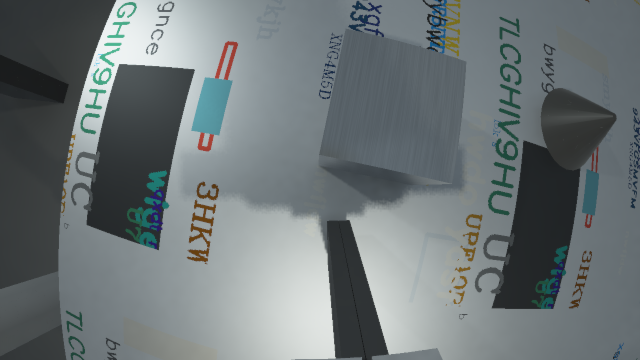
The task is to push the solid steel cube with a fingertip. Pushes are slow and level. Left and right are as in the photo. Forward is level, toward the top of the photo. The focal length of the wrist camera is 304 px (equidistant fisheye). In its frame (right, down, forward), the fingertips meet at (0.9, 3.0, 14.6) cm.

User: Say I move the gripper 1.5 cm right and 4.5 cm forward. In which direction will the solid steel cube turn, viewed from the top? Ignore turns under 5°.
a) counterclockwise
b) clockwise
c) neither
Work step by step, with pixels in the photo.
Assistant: The push goes from (338, 241) to (369, 149).
In the photo, it goes mostly up.
The center of mass is at (385, 117). Projected to the push's height, it's at (378, 125).
The push's line passes through the center of mass.
Pushing up, through the center of mass, slides it with almost no turn.
Answer: c
